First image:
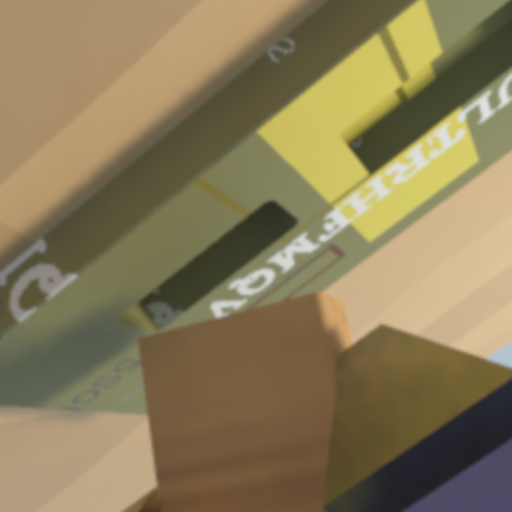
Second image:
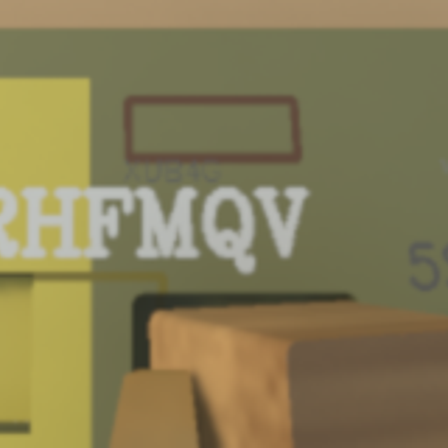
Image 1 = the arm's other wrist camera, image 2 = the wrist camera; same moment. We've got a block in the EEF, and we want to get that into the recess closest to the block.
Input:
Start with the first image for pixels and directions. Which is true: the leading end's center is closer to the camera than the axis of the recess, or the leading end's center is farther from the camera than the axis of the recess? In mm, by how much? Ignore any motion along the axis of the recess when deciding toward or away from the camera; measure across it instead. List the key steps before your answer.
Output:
Leading end at [241, 321], recess at [210, 270]
Gap along the axis ≈ 9.9 mm
Pushed straight in, it lands at [209, 270]
Its miss has a component of 0.0 px farther from the camera
Scale that way ≈ 2.64 px/mm
Offset = 0.0 / 2.64 = 0.0 mm
So: 0.0 mm
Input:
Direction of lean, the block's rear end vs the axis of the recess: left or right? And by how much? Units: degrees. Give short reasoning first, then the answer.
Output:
Leading end at [241, 321]
20 mm back along its center line: [264, 456]
If it were straight, that would be at [311, 435]
The difference has a component of 51.9 px left
At about 7.07 px/mm, that's 51.9 / 7.07 = 7.3 mm
Its rear end leans asin(7.3 / 20) = 21° that way, so its leading end points right
So: left, 21 deg
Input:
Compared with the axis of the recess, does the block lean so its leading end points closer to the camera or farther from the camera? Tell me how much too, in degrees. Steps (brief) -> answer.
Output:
If it were straight, the block would be seen about 70° from end-on
It's seen about 78° from end-on
Its rear end leans 78 - 70 = 8° farther from the camera, so its leading end points closer to the camera
So: closer, 8 deg
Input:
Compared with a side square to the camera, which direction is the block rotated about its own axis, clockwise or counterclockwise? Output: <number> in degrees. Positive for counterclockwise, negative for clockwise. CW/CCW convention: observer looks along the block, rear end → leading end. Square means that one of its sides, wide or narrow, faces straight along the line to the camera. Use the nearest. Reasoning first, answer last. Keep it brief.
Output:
Across its leading end, its midline runs from [155, 343] to [334, 297]
Square to the camera, that would run from [143, 338] to [337, 304]
So it's rolled about 21° counterclockwise
So: 21
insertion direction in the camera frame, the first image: [-0.50, -0.77, 0.40]
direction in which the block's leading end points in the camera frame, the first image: [-0.17, -0.95, 0.28]
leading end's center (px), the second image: [261, 365]
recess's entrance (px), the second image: [248, 351]
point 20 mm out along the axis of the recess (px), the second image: [275, 381]
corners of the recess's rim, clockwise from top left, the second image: [130, 292], [359, 292], [370, 412], [132, 412]
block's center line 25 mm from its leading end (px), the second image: [394, 401]
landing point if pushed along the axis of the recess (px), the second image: [248, 351]
